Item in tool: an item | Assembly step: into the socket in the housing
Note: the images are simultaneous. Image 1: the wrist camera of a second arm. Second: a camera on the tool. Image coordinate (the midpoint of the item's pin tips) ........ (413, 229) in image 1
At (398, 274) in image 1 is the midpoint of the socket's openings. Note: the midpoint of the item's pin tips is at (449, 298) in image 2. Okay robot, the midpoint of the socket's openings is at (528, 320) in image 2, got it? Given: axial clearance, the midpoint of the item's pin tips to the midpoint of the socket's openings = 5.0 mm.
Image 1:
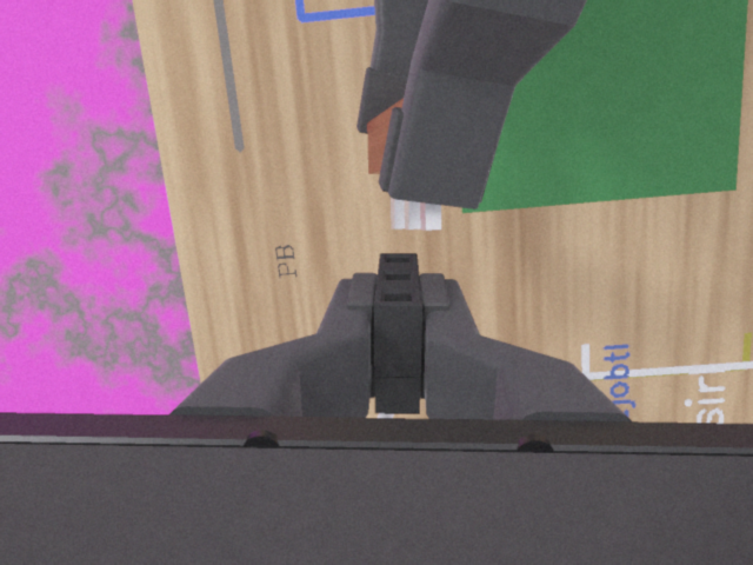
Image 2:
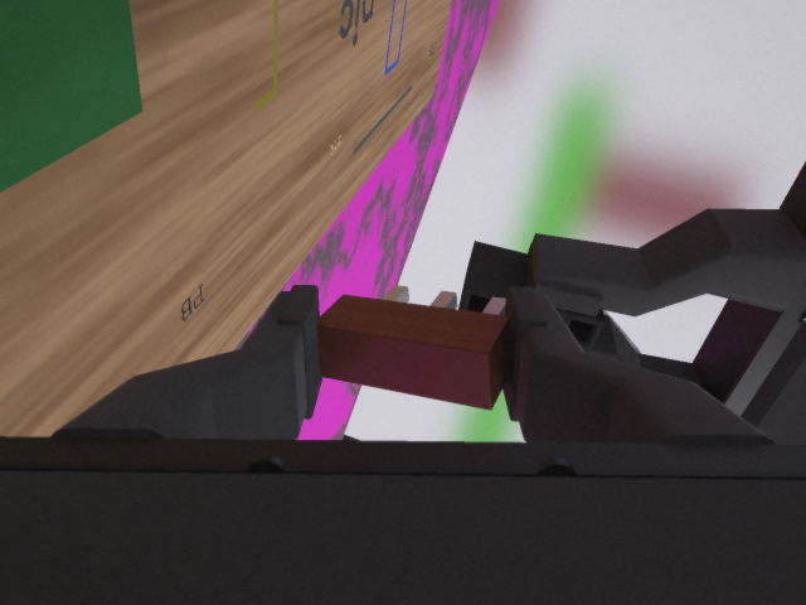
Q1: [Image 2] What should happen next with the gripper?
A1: Swing the item's rear end 13.7° right, pivoting on its leading end. Turn it 16.8° clockwise, as seen from its rear end. Move the item 18.6 mm right and 6.1 mm away from the camera. Then guide it straight in.
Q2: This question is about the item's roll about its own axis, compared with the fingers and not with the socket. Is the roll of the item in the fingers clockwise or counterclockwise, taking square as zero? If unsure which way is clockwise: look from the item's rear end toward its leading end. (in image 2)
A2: counterclockwise
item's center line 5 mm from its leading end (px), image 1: (413, 208)
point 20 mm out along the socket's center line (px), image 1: (399, 181)
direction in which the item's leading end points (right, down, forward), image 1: [0.02, 0.99, 0.11]
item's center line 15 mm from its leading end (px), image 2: (423, 332)
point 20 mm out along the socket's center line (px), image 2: (526, 373)
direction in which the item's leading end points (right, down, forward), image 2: [0.41, -0.48, 0.77]
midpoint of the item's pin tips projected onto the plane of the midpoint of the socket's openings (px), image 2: (452, 287)
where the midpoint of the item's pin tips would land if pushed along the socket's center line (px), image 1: (413, 249)
